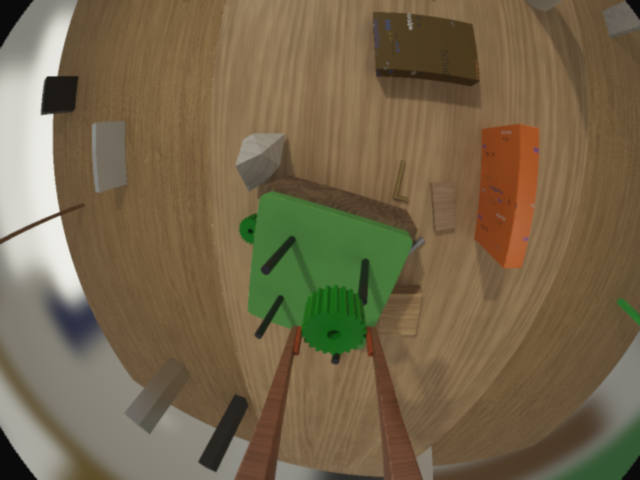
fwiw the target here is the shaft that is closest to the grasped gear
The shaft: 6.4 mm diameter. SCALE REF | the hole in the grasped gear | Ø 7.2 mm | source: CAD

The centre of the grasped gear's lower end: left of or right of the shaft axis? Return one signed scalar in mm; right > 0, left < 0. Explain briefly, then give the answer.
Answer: Leading end at (334, 308), shaft at (362, 301)
Gap along the axis ≈ 8.1 mm
Pushed straight on, it lands at (336, 299)
Its miss has a component of 25.4 px left
Scale that way ≈ 1.67 px/mm
Offset = 25.4 / 1.67 = 15.2 mm
Answer: -15.2
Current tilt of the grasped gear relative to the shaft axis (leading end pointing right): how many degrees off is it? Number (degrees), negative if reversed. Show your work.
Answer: Leading end at (334, 308)
20 mm back along its center line: (333, 333)
If it were straight, that would be at (328, 331)
The difference has a component of 5.7 px right
At about 1.98 px/mm, that's 5.7 / 1.98 = 2.9 mm
Its tail end leans asin(2.9 / 20) = 8° that way, so its leading end points left
Answer: -8
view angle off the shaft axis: 36 degrees
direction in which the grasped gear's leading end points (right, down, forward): [0.03, -0.39, 0.92]
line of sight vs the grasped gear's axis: 40 degrees
